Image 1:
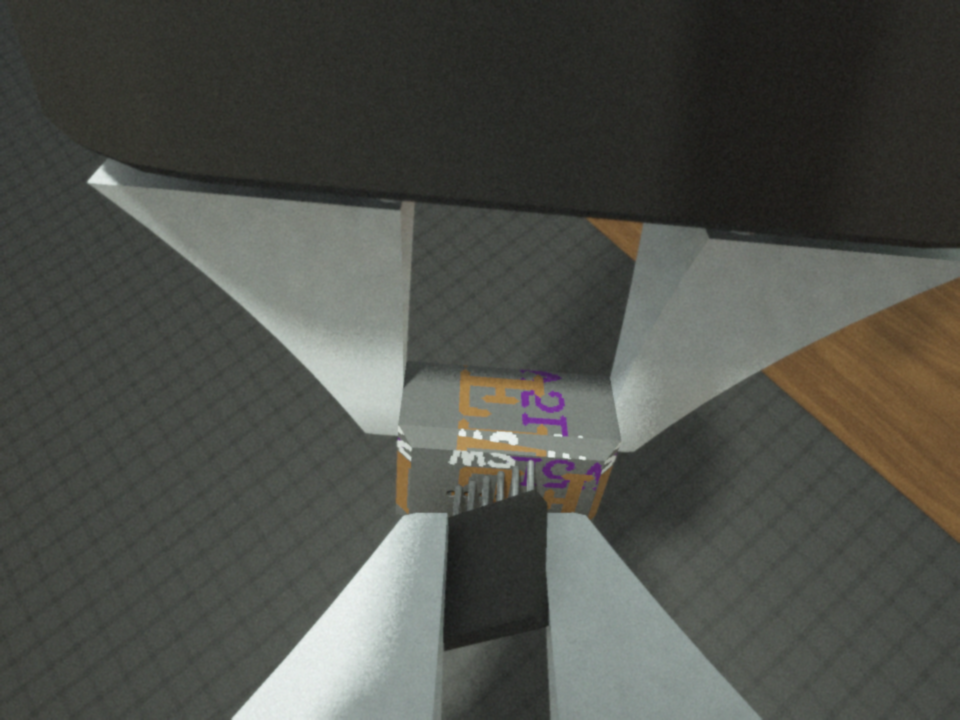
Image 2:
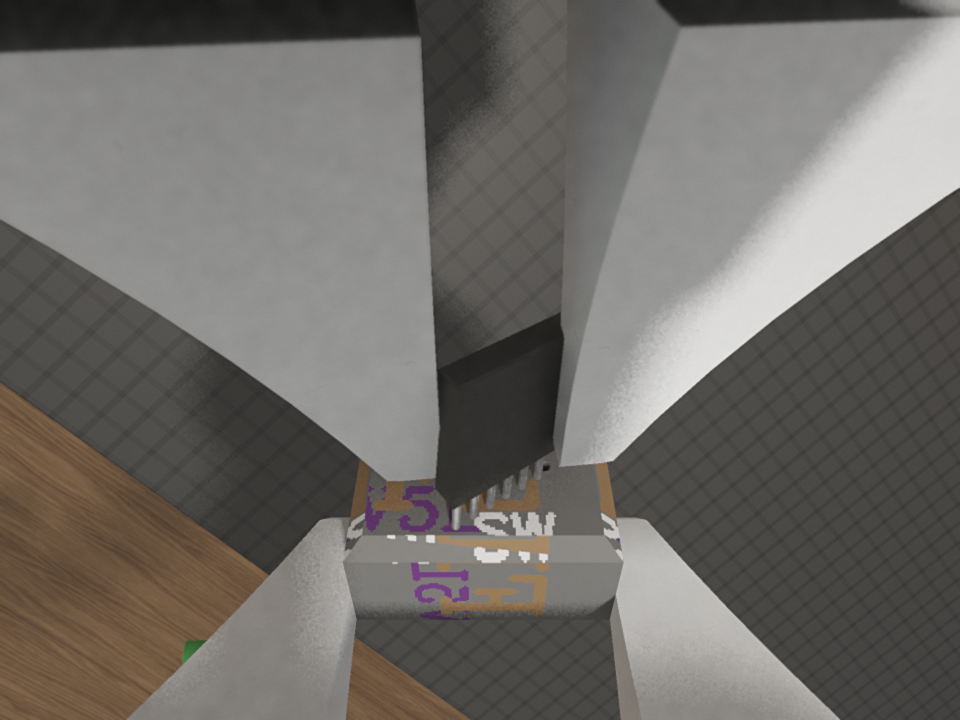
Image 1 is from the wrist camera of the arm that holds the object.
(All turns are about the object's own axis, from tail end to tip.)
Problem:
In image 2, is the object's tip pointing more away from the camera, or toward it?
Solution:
away
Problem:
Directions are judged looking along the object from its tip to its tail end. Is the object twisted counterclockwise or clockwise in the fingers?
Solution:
clockwise
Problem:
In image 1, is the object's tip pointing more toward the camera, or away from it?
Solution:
away
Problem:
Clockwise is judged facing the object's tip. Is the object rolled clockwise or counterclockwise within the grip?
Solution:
clockwise
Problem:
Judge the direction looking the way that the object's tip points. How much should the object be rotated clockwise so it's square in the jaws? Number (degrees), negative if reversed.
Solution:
31
